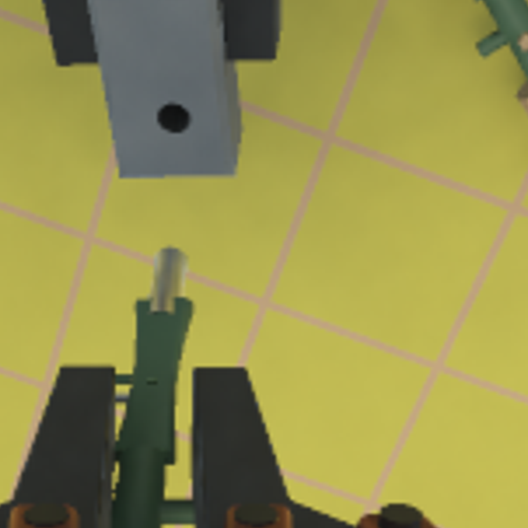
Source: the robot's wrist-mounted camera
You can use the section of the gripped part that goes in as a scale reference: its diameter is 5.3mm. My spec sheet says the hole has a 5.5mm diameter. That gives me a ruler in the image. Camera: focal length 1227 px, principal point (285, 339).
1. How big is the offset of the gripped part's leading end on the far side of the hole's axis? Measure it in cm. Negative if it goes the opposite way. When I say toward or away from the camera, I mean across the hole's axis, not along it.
1.47
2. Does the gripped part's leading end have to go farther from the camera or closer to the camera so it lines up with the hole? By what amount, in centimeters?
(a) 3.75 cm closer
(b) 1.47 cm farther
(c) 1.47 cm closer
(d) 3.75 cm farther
c
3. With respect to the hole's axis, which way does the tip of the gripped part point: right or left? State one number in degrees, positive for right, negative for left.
-3
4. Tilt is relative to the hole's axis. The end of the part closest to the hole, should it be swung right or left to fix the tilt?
It should be swung right.
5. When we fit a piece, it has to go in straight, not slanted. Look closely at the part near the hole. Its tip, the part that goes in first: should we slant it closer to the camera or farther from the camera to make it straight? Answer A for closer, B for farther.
B
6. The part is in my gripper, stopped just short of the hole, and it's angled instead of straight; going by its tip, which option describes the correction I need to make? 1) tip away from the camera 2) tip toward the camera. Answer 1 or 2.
1
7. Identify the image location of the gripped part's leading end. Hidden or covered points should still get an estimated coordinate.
(171, 257)
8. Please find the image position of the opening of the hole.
(173, 118)
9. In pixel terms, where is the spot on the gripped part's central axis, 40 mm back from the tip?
(142, 470)
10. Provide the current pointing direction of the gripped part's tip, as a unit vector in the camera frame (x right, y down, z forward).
[0.04, -0.79, 0.62]
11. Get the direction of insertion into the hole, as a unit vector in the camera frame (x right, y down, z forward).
[0.06, -0.67, 0.74]
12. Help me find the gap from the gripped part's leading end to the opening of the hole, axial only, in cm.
1.69 cm
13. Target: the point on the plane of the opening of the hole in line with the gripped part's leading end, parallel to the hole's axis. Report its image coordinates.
(184, 196)
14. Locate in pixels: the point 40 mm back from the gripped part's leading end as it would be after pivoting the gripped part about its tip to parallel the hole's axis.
(133, 440)
